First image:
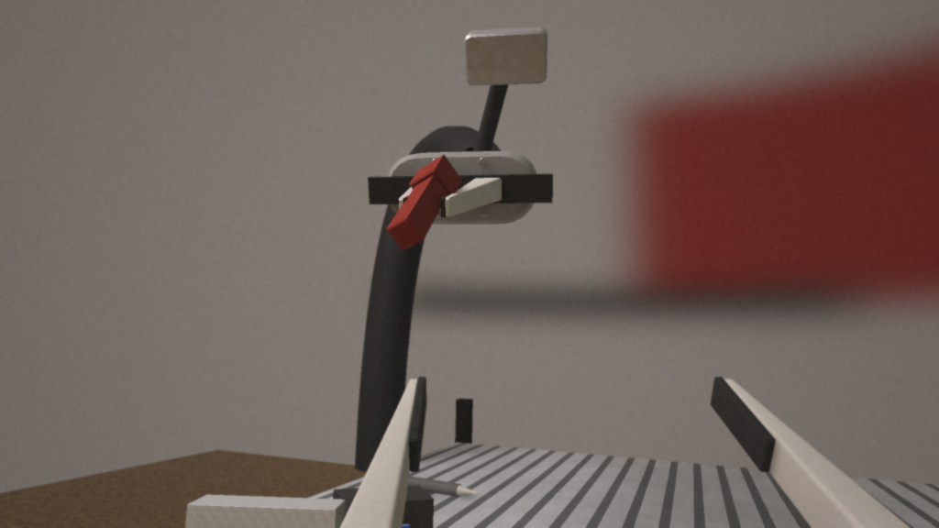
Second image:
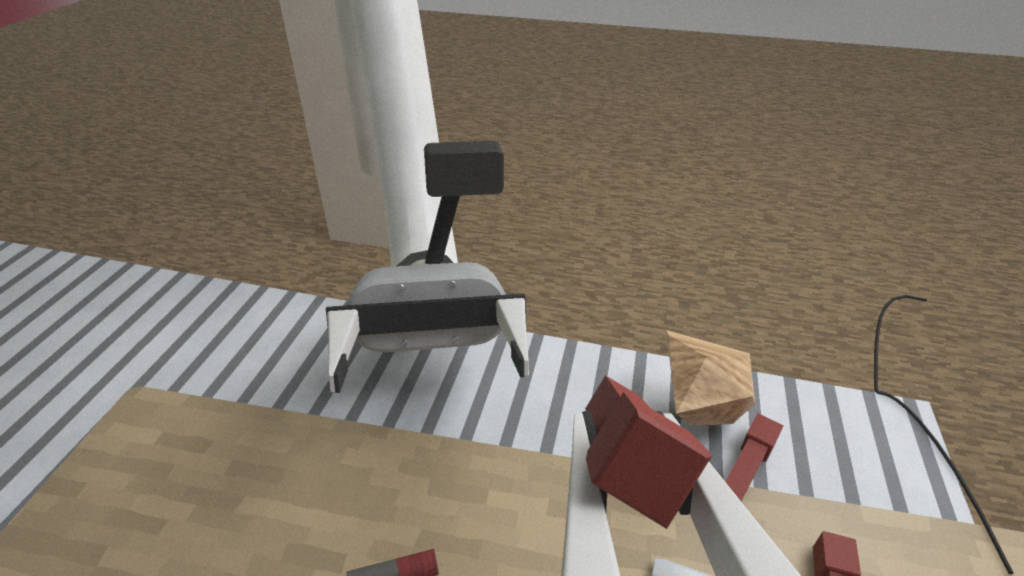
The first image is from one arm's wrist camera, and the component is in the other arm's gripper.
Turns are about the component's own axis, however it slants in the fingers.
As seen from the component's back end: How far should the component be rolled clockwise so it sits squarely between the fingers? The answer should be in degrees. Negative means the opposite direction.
-31
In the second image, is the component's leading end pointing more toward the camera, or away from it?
Away
